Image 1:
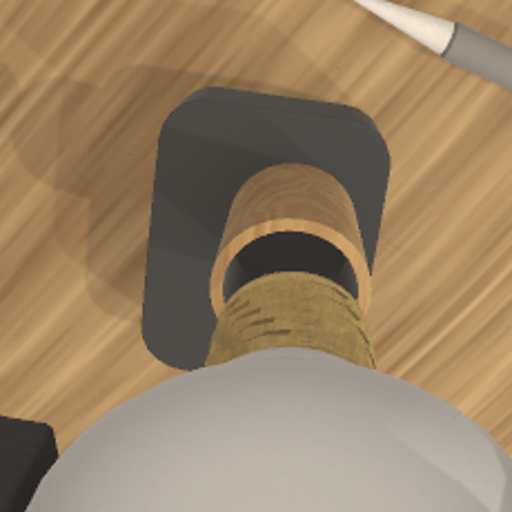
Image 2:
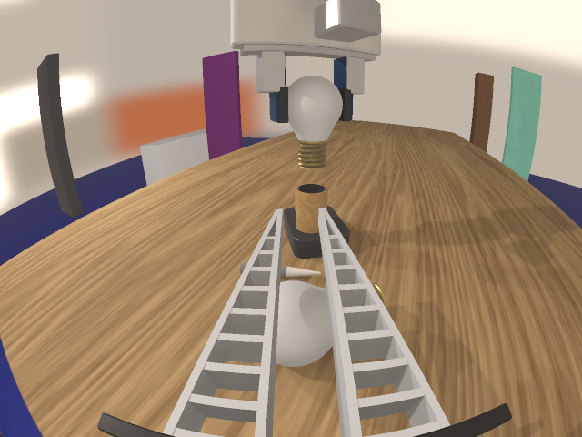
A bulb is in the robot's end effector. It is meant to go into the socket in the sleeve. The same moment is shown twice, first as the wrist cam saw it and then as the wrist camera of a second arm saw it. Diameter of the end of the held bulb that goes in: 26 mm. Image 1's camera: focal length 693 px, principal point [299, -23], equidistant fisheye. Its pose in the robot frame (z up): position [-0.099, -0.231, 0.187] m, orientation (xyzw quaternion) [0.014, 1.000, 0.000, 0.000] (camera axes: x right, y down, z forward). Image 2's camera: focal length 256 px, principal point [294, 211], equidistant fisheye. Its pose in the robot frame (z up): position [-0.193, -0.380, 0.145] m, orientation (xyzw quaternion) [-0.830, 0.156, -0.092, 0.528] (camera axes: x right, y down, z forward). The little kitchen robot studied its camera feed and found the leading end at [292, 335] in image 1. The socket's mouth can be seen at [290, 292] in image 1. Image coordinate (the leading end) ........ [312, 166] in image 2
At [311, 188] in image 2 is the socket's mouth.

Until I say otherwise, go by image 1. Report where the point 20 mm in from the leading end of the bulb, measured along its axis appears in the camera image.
[290, 401]
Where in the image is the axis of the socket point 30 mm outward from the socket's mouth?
[288, 372]
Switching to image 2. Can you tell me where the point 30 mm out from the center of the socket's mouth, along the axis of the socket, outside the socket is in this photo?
[311, 157]
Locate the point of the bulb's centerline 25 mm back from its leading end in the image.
[312, 140]
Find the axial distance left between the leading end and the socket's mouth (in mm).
22.1
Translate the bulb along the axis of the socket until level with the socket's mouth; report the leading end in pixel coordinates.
[312, 189]
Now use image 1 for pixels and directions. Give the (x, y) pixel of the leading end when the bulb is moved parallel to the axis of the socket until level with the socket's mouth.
[293, 281]
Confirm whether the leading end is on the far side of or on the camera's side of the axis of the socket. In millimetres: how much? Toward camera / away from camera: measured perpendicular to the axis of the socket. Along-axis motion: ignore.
2.5 mm to the camera's side
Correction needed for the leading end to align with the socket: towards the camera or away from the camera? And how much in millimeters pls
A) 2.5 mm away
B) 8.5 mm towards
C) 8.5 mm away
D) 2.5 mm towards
A
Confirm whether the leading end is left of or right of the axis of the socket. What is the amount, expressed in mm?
0.5 mm right
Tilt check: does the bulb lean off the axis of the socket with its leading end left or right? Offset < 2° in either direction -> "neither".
neither
